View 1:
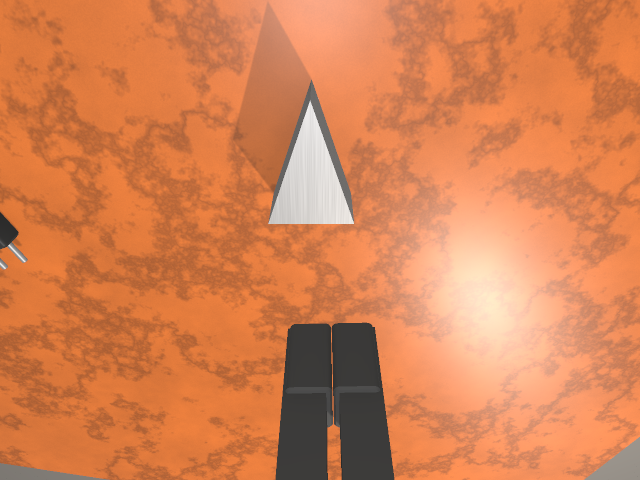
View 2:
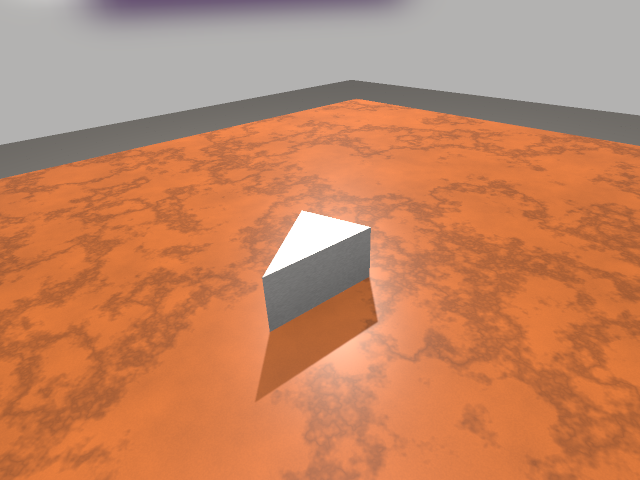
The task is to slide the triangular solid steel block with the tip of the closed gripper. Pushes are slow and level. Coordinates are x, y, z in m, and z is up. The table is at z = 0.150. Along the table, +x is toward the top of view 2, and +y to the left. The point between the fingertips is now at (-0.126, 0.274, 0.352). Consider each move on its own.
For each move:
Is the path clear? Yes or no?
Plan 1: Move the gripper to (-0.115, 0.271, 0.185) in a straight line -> No
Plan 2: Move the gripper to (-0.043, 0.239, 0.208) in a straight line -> Yes
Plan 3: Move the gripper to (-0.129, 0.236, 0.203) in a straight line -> Yes
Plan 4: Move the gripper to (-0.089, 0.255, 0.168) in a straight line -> No
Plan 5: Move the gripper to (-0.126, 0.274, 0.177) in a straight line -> No
